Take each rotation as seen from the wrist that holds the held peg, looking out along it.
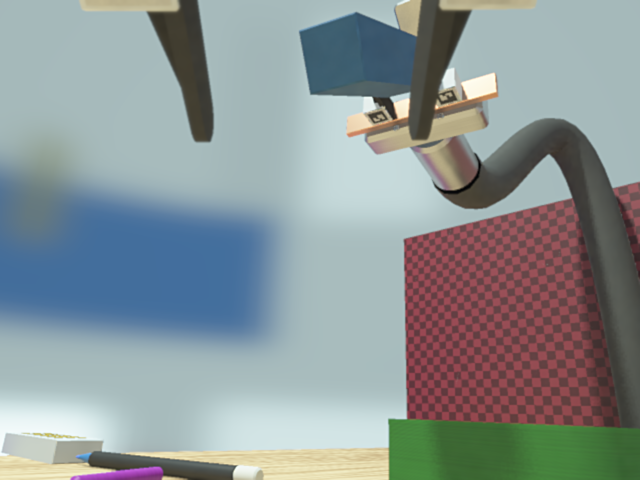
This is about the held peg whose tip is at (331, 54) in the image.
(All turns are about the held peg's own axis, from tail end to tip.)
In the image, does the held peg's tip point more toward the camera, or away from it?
Toward
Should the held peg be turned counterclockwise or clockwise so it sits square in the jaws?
Clockwise
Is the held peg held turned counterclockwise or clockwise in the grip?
Counterclockwise
